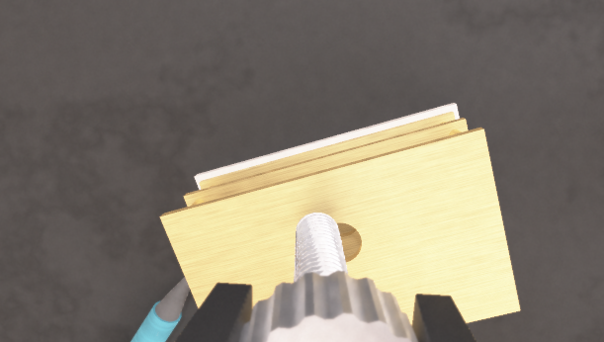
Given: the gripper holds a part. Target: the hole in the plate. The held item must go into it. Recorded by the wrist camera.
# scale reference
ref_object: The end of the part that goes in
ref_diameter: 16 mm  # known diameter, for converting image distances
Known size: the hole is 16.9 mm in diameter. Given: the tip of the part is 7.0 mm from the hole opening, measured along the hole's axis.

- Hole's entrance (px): (339, 243)
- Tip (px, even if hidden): (317, 231)
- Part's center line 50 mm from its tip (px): (324, 316)
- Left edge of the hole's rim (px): (317, 241)
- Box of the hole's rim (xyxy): [318, 222, 361, 263]
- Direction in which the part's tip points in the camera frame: [-0.09, -0.26, 0.96]
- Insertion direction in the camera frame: [0.02, -0.26, 0.97]
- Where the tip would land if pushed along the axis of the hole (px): (318, 224)
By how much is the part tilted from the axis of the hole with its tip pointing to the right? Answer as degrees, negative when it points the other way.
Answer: -5.9
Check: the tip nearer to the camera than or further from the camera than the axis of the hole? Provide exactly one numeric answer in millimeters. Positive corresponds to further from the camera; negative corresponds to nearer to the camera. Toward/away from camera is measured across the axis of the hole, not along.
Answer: -7
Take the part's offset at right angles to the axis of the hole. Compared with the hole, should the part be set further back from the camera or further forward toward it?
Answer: Further back
